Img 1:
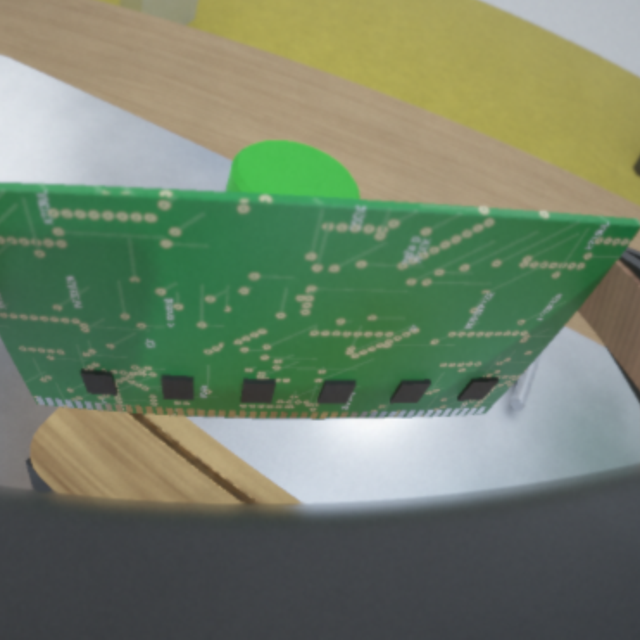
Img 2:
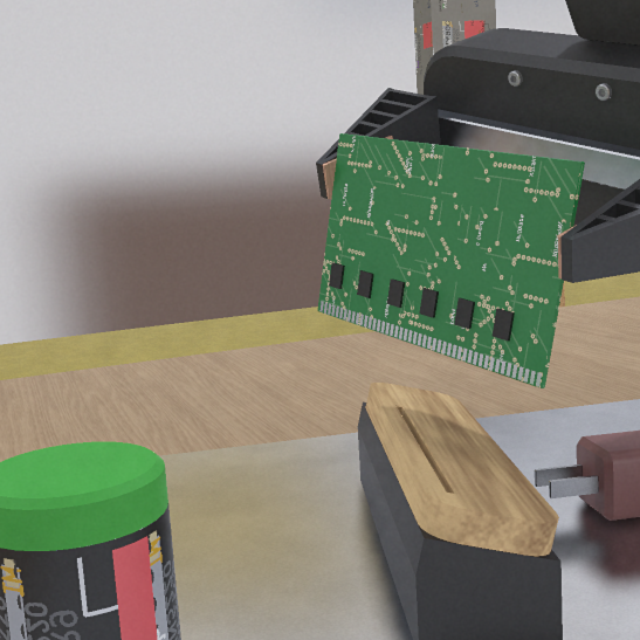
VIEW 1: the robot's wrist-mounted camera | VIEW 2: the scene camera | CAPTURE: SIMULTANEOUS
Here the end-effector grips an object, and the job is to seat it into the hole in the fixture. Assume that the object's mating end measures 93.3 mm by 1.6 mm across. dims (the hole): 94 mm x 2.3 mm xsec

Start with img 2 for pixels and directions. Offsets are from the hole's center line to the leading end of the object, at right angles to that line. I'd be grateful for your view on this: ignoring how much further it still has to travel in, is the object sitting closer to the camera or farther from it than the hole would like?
closer
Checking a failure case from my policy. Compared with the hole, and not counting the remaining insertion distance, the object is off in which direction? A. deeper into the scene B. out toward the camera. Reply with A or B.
B
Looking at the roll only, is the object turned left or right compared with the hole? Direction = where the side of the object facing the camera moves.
Right
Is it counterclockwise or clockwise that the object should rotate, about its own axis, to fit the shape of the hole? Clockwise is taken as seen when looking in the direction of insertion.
Clockwise
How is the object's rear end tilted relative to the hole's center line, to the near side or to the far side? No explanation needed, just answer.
Near side
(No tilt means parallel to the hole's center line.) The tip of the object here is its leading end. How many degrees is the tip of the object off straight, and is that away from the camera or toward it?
3°, away from the camera
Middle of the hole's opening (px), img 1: [269, 516]
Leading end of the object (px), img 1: [268, 416]
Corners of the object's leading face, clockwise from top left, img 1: [49, 398], [473, 408], [474, 415], [48, 405]
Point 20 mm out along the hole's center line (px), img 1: [278, 502]
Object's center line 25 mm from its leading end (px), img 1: [284, 355]
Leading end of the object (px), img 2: [417, 345]
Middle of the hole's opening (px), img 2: [421, 442]
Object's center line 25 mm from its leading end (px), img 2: [429, 264]
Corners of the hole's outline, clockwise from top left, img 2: [397, 406], [403, 407], [454, 491], [446, 489]
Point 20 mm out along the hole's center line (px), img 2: [434, 383]
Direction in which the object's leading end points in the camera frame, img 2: [-0.12, 0.97, 0.20]
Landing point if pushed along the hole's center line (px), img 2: [395, 447]
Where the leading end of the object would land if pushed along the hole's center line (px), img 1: [256, 456]
